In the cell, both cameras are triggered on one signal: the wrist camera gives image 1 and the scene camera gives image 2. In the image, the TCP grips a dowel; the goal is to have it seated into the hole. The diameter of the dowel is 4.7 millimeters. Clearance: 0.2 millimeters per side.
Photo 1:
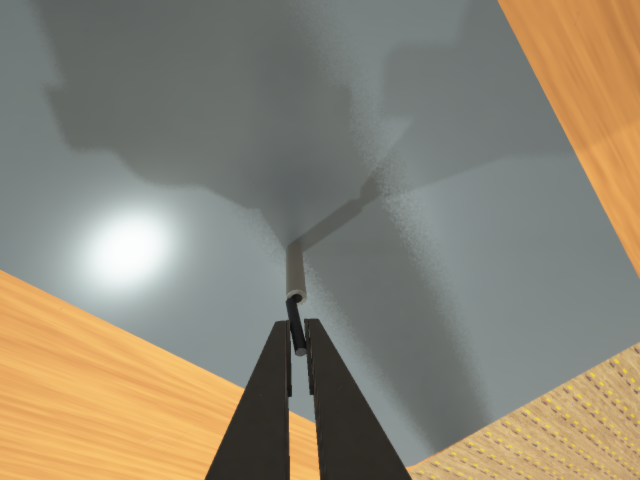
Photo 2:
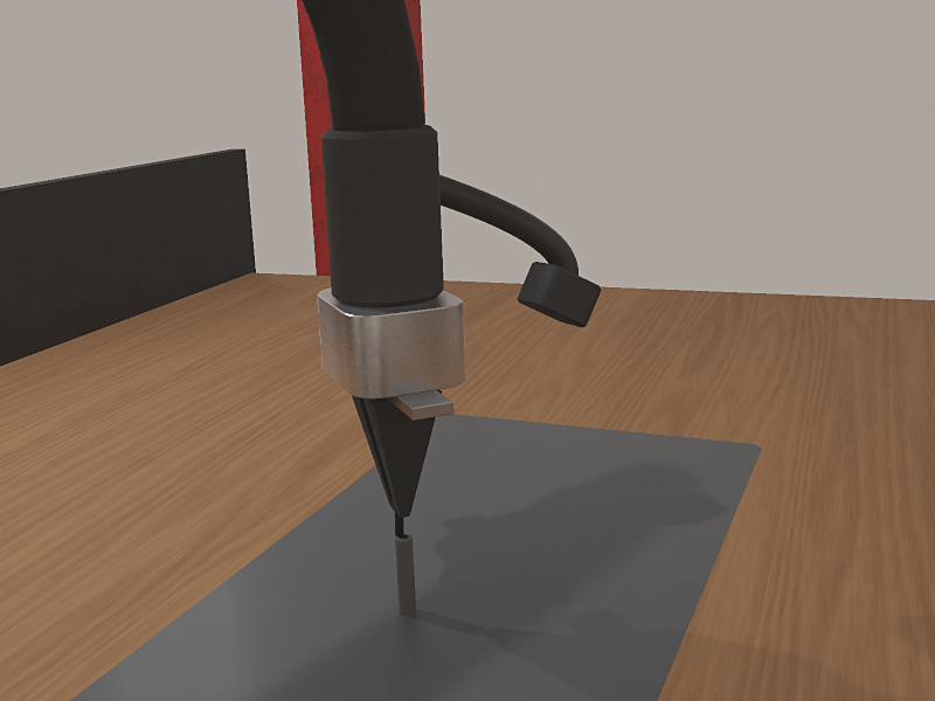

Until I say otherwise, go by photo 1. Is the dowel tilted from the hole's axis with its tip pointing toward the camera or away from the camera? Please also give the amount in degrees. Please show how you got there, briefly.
Tip at (290, 301)
20 mm back along its center line: (297, 335)
If it were straight, that would be at (291, 335)
The difference has a component of 0.1 px away from the camera
At about 1.9 px/mm, that's 0.1 / 1.9 = 0.1 mm
Its rear end leans asin(0.1 / 20) = 0° that way
Answer: 0°
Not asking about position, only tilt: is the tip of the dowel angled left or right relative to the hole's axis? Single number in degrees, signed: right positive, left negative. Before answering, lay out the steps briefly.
Tip at (290, 301)
20 mm back along its center line: (297, 335)
If it were straight, that would be at (291, 335)
The difference has a component of 6.0 px right
At about 2.62 px/mm, that's 6.0 / 2.62 = 2.3 mm
Its rear end leans asin(2.3 / 20) = 7° that way, so its tip points left
Answer: -7
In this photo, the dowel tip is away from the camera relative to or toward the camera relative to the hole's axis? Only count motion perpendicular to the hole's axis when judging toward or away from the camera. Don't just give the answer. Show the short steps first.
Photo 1: tip at (290, 301), hole at (296, 298)
Photo 2: tip at (399, 534), hole at (403, 536)
Let g be the gap along the axis, d the offset away from photo 1's camera, and s the offset to the right in photo 1
s ≈ -2.6 mm
In photo 1 it looks 1.2 mm out along the axis: 0.63 g + 0.77 d + 0.01 s = 1.2
In photo 2 it looks 1.2 mm out along the axis: 0.91 g - 0.13 d - 0.4 s = 1.2
Solving: g = 0.4 mm, d = 1.3 mm
Answer: away
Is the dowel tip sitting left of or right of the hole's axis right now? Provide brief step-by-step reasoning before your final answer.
Tip at (290, 301), hole at (296, 298)
Gap along the axis ≈ 0.4 mm
Pushed straight in, it lands at (290, 301)
Its miss has a component of 5.9 px left
Scale that way ≈ 2.28 px/mm
Offset = 5.9 / 2.28 = 2.6 mm
Answer: left
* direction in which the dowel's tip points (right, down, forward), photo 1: [-0.20, -0.48, 0.85]
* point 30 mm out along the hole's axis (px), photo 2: (400, 482)
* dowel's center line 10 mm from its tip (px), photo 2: (399, 517)
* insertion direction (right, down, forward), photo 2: [0.03, 0.96, 0.26]
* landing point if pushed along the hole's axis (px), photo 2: (399, 535)
